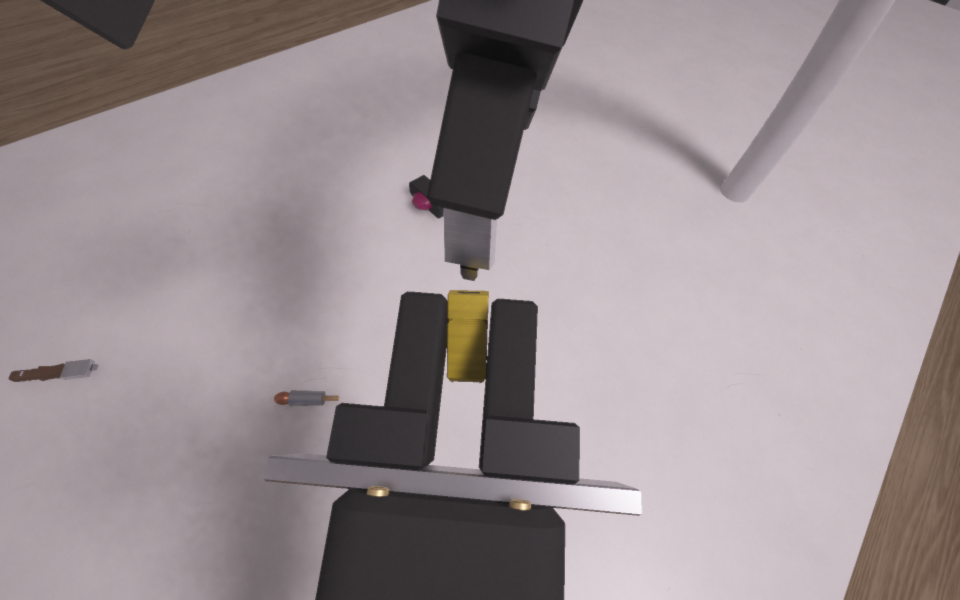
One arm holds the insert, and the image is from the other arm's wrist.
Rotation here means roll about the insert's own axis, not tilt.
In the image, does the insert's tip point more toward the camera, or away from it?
Away
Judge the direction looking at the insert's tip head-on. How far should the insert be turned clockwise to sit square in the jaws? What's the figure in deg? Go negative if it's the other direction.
18
